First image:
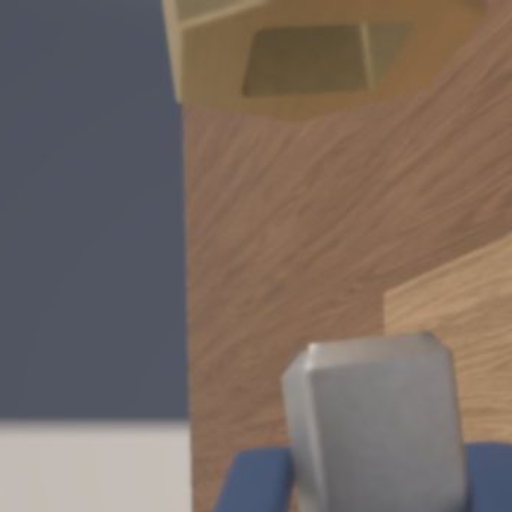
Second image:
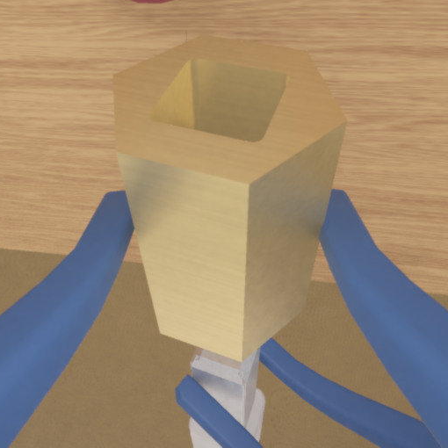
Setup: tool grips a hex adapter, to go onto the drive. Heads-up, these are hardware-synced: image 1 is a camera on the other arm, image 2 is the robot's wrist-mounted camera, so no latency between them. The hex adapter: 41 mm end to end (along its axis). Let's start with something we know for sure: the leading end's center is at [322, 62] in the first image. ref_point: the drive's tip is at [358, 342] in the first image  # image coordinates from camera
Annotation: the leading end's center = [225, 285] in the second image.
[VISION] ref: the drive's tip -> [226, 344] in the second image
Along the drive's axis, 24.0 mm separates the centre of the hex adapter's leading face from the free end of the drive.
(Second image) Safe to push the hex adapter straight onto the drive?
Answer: Yes. It's lined up and straight, so guide it straight on.
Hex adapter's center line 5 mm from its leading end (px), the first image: [314, 2]
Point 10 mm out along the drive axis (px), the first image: [343, 227]
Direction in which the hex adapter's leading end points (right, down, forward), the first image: [0.13, 0.99, 0.06]
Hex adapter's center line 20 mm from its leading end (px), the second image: [223, 214]
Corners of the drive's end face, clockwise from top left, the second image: [212, 315], [256, 330], [242, 375], [195, 358]
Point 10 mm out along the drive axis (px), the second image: [226, 322]
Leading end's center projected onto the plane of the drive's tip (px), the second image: [226, 344]
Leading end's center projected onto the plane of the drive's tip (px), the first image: [358, 342]
